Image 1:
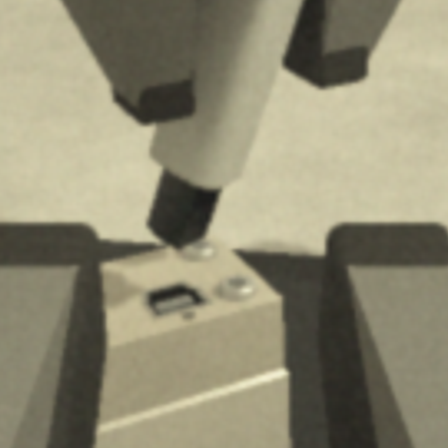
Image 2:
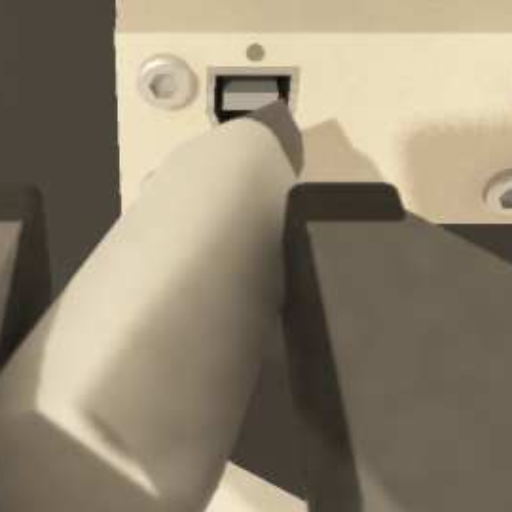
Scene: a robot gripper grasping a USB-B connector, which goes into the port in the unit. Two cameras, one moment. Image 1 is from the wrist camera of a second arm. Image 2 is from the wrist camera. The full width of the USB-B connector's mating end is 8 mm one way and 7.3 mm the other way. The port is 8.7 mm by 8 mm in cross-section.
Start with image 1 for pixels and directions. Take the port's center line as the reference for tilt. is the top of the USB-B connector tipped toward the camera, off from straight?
yes

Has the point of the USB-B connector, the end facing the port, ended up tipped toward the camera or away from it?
Away from it

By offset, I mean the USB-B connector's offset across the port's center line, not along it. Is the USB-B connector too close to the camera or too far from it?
Too close

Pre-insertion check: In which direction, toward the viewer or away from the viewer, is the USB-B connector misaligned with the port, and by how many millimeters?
Toward the viewer, 3.2 mm

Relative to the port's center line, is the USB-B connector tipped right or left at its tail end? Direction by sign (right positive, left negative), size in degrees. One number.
19

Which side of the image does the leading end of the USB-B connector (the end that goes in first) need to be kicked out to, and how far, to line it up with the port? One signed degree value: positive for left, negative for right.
-19°

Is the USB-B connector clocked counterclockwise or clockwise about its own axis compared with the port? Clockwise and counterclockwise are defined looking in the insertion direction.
Counterclockwise

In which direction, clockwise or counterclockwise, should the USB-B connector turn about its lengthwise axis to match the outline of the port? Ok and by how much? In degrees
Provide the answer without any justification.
Clockwise, 32°
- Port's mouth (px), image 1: [173, 298]
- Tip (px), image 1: [173, 233]
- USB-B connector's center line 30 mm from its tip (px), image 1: [229, 54]
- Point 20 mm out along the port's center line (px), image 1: [163, 187]
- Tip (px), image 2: [264, 143]
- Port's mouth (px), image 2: [251, 104]
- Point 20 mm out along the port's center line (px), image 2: [265, 207]
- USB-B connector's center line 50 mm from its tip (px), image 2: [91, 462]
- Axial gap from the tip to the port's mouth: 13.5 mm
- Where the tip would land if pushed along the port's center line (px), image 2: [254, 79]
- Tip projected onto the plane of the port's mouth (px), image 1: [179, 307]

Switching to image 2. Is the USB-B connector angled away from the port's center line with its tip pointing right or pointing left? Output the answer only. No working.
Right

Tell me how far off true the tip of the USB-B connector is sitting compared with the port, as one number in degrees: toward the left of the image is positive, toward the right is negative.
-14°
